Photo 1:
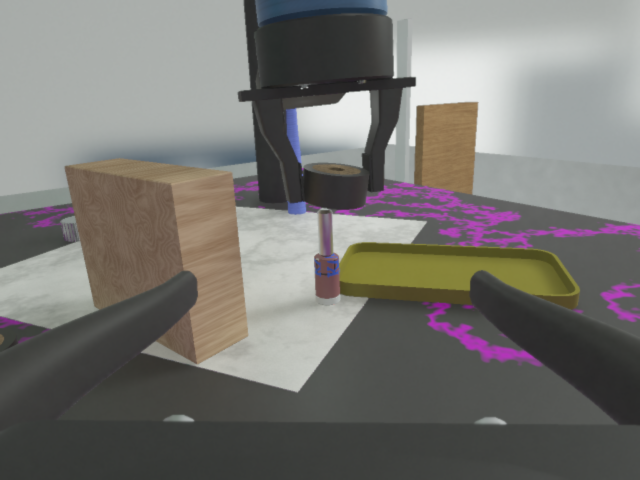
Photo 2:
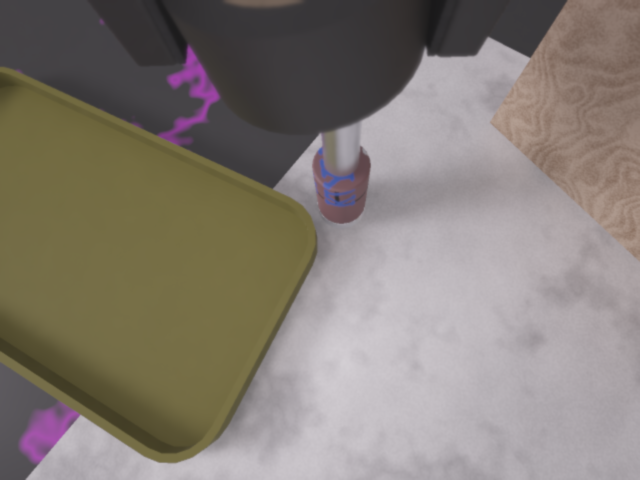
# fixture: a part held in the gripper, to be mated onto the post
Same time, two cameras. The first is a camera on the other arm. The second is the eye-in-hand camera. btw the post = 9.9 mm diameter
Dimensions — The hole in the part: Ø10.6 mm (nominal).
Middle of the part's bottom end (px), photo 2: (315,46)
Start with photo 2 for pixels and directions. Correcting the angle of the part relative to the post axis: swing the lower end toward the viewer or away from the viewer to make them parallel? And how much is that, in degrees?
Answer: Away, 3°
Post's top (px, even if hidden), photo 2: (340,87)
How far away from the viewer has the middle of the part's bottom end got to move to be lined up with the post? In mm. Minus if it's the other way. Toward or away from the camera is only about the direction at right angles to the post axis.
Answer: -4.9
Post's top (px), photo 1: (324,209)
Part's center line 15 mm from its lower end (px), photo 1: (335,177)
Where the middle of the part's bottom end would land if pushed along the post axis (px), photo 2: (317,68)
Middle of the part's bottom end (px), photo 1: (333,201)
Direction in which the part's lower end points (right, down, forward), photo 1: [-0.08, 0.94, 0.34]
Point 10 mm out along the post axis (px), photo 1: (324,193)
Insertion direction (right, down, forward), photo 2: [0.06, 0.29, 0.96]
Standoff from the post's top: 6.0 mm
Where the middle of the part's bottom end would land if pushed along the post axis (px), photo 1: (333,210)
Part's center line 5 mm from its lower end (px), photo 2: (310,23)
